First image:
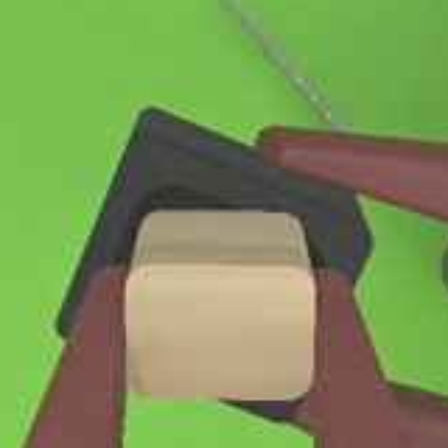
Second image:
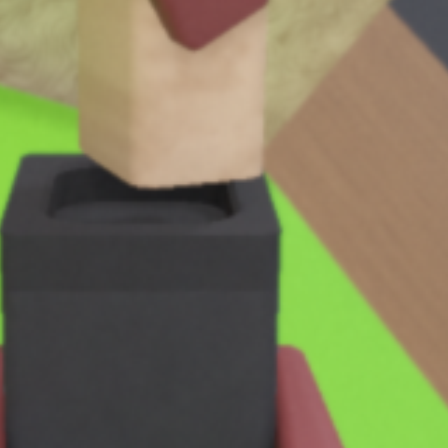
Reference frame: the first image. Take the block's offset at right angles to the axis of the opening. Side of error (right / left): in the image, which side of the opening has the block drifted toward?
Right
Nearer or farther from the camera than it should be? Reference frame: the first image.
nearer
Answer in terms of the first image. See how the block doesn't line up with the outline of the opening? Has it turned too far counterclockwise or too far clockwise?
counterclockwise
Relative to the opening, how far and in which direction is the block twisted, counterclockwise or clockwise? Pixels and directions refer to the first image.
It's twisted 22° counterclockwise.
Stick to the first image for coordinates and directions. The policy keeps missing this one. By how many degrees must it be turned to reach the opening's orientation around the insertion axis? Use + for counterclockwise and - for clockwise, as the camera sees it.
-22°
